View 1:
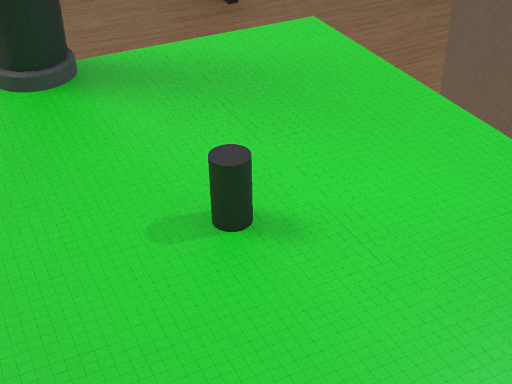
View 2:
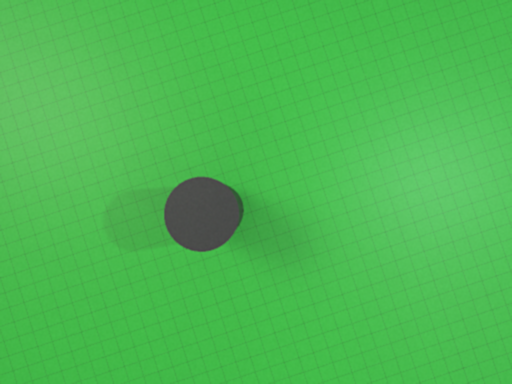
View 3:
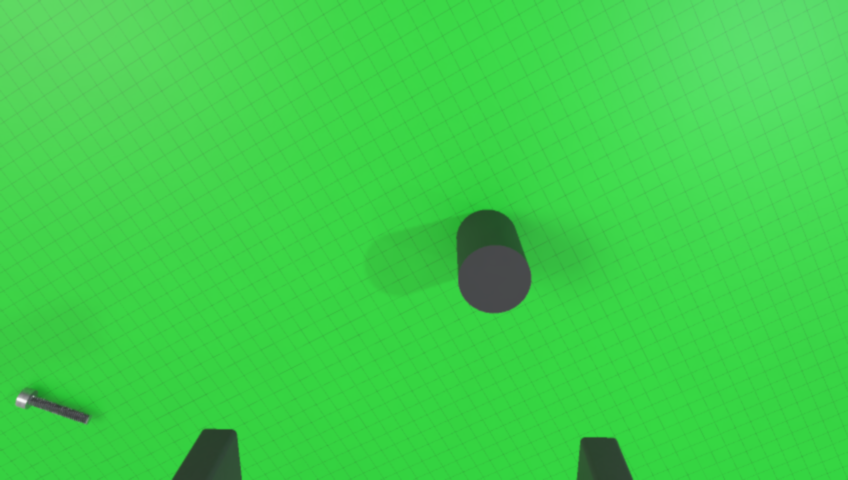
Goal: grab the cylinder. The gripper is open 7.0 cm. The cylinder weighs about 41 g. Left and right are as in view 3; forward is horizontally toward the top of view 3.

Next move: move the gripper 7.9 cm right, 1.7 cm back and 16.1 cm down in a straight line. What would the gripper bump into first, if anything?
The cylinder
